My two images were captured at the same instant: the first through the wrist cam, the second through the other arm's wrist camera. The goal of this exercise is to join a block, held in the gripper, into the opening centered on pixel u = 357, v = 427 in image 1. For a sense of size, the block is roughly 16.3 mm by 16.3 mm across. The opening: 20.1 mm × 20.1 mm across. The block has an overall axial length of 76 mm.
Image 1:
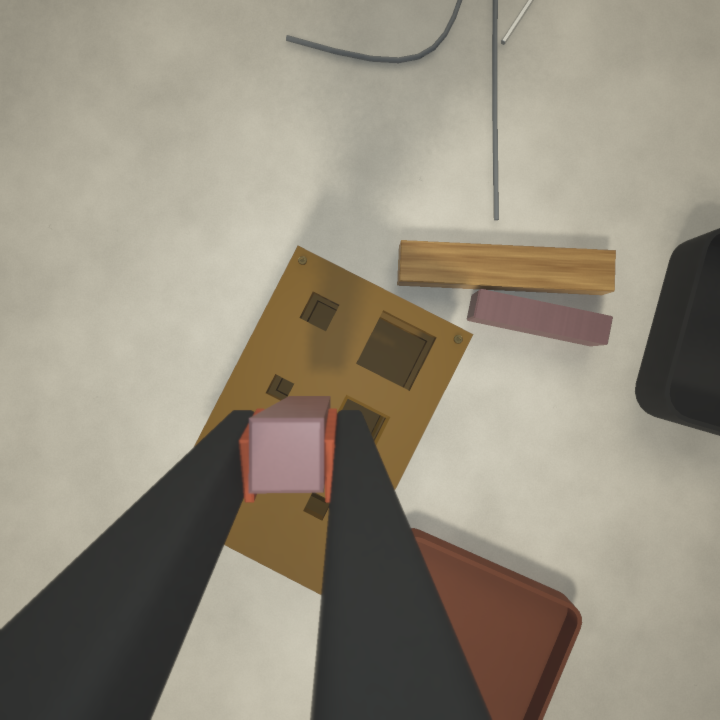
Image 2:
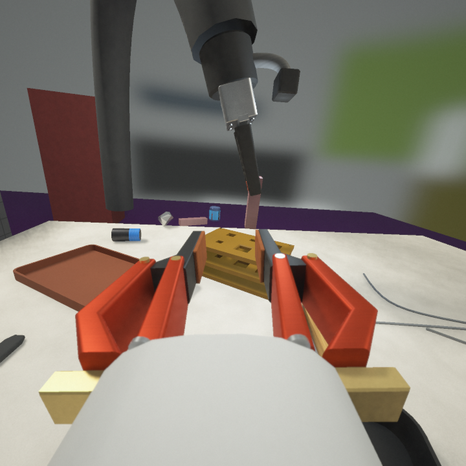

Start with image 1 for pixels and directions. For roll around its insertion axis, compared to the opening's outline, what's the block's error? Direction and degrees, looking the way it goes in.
Counterclockwise 27°
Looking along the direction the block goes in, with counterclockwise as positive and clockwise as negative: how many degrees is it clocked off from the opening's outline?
27°
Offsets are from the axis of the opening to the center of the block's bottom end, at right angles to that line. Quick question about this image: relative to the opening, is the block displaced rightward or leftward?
It's displaced leftward.
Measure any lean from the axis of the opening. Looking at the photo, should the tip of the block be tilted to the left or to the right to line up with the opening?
To the right.
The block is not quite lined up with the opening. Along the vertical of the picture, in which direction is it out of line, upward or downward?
Upward
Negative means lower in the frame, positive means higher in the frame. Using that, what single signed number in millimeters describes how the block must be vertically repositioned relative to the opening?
-9 mm
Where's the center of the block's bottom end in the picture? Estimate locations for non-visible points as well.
x=310, y=416
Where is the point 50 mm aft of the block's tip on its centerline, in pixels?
x=297, y=436
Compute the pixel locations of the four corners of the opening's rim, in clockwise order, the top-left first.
x=347, y=398, x=386, y=418, x=366, y=457, x=328, y=437
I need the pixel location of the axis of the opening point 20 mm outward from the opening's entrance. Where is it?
x=357, y=434
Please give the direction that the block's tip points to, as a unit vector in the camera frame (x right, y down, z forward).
[-0.04, 0.03, 1.00]
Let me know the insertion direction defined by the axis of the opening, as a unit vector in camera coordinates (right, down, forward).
[0.00, 0.03, 1.00]
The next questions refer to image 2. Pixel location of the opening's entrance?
x=243, y=248
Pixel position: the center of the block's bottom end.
x=249, y=227
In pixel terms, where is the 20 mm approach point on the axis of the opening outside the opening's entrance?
x=244, y=235
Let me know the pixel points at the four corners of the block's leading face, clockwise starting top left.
x=244, y=225, x=254, y=226, x=255, y=229, x=245, y=228
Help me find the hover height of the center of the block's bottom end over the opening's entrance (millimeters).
27 mm
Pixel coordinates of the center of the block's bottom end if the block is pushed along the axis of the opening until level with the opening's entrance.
x=247, y=243
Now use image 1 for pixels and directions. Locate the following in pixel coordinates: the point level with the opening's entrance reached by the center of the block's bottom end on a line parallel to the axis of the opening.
x=316, y=409
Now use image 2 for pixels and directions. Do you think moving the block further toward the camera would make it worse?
No
